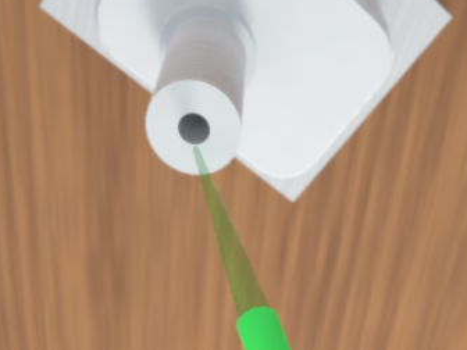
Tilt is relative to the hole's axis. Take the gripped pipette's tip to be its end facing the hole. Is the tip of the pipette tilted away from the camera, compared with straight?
No

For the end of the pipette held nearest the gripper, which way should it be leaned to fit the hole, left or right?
left

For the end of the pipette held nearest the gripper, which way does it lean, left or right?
right

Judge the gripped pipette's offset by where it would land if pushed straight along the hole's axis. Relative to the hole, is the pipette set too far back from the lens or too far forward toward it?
Too far back from the lens, 3.1 mm.

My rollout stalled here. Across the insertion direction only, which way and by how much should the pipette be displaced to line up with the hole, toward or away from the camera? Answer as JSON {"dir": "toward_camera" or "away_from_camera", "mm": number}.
{"dir": "toward_camera", "mm": 3.1}

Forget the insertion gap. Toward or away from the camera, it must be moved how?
Toward the camera

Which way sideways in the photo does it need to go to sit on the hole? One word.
left

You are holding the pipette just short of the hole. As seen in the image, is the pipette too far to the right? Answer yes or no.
Yes
